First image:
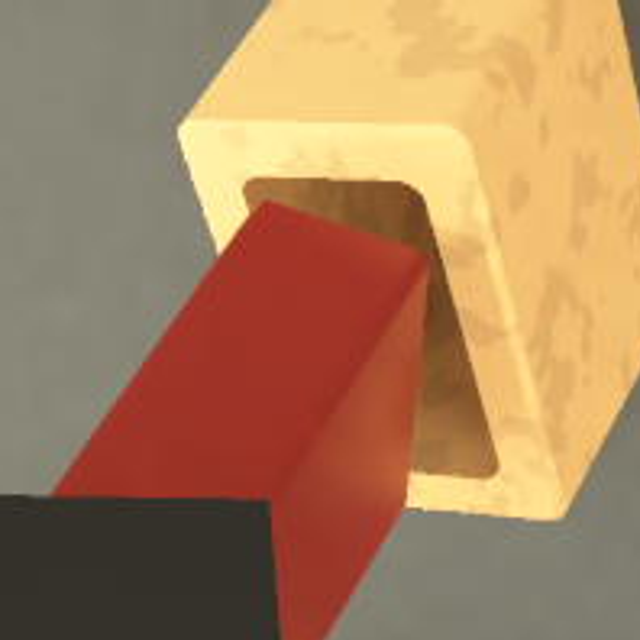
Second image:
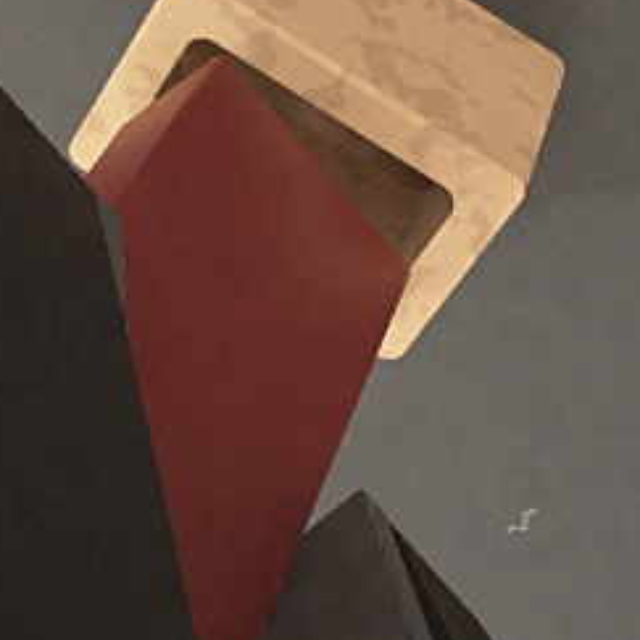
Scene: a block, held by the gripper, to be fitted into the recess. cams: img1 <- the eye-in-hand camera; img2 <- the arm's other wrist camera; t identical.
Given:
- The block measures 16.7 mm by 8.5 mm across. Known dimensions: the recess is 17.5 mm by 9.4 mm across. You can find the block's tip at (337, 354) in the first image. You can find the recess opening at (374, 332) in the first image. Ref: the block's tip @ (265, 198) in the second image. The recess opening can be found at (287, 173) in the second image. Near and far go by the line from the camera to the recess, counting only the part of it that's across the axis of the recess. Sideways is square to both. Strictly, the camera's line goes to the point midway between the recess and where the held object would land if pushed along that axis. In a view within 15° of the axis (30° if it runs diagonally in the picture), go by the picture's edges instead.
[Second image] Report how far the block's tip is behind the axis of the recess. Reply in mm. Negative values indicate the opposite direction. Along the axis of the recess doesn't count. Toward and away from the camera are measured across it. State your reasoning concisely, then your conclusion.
The second image: tip at (265, 198), recess at (287, 173)
The first image: tip at (337, 354), recess at (374, 332)
Let g be the gap along the axis, d the offset away from the second image's camera, and s the offset to the right in the second image
s ≈ -0.4 mm
In the second image it looks 1.8 mm out along the axis: 0.51 g + 0.86 d = 1.8
In the first image it looks 1.7 mm out along the axis: 0.73 g + 0.47 d + 0.49 s = 1.7
Solving: g = 2.0 mm, d = 0.9 mm
=> 0.9
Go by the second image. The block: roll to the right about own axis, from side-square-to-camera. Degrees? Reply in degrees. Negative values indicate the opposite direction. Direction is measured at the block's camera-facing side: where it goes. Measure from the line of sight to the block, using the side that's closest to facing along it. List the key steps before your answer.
Across its tip, its midline runs from (175, 95) to (354, 300)
Square to the camera, that would run from (144, 131) to (388, 266)
So it's rolled about 23° to the right
=> 23
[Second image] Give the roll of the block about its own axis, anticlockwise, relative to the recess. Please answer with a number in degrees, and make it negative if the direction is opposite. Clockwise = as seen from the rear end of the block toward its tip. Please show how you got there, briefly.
Across its tip, its midline runs from (175, 95) to (354, 300)
Matched to the recess, that would run from (148, 124) to (383, 274)
So it's rolled about 19° clockwise
=> -19
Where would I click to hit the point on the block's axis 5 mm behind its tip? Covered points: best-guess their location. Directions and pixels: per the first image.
(293, 423)
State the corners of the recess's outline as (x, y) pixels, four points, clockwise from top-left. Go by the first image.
(236, 175), (420, 181), (504, 481), (333, 466)
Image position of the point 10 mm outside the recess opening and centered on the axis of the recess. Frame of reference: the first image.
(286, 472)
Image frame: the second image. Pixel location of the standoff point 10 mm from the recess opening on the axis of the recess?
(242, 258)
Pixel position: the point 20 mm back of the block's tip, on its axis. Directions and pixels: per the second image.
(161, 385)
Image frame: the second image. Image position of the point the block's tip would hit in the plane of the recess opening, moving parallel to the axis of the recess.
(274, 182)
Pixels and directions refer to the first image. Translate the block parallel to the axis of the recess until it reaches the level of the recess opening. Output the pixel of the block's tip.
(355, 326)
